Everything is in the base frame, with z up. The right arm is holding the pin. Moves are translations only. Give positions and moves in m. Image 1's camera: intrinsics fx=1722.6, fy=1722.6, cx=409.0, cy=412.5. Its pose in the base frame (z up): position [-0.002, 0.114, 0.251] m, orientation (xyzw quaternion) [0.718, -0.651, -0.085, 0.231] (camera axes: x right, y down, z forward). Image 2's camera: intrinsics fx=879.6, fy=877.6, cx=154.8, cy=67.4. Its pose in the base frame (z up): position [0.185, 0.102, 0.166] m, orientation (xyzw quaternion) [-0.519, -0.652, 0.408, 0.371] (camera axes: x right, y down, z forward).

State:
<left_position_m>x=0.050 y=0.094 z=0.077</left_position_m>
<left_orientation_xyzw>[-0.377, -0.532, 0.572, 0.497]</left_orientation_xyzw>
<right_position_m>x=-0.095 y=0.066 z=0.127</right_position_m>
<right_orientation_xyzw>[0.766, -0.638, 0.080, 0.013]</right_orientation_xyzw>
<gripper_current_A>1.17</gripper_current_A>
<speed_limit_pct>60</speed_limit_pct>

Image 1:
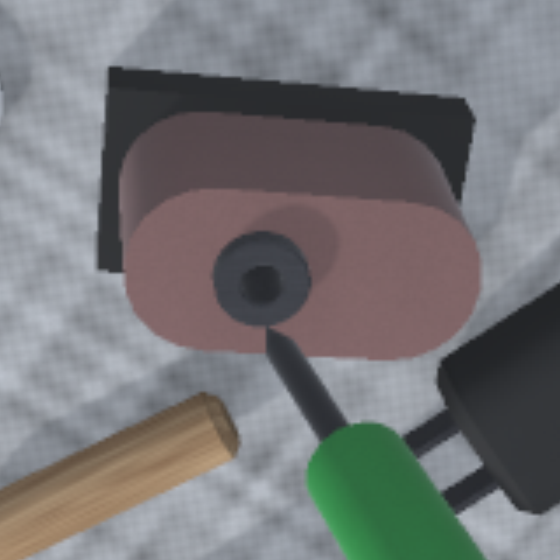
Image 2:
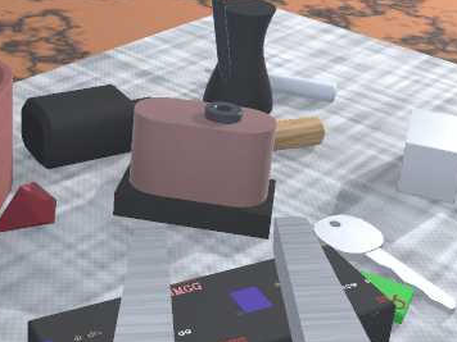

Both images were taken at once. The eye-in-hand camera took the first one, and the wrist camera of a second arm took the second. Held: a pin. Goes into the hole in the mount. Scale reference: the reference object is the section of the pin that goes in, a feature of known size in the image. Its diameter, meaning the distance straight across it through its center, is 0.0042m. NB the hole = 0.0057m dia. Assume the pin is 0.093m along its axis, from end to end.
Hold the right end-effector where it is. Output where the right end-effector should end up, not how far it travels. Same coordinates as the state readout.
x=-0.095 y=0.066 z=0.127
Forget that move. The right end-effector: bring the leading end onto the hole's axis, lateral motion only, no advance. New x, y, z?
x=-0.093 y=0.066 z=0.127
